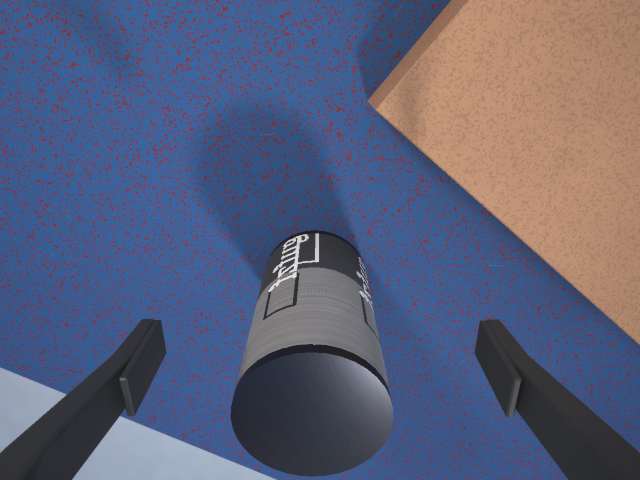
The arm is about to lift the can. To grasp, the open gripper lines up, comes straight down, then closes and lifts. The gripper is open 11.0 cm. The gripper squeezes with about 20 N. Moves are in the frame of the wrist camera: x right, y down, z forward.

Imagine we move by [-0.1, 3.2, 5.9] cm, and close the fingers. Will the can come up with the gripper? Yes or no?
Yes

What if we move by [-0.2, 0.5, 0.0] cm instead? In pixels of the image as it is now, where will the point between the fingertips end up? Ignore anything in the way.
[315, 350]

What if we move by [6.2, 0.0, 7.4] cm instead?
[440, 305]

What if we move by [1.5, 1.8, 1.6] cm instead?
[358, 373]

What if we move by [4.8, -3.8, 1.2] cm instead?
[446, 230]

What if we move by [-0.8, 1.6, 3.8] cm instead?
[302, 353]

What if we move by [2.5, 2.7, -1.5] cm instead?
[399, 430]

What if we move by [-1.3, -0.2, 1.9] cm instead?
[288, 320]

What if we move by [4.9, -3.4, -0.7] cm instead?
[466, 238]
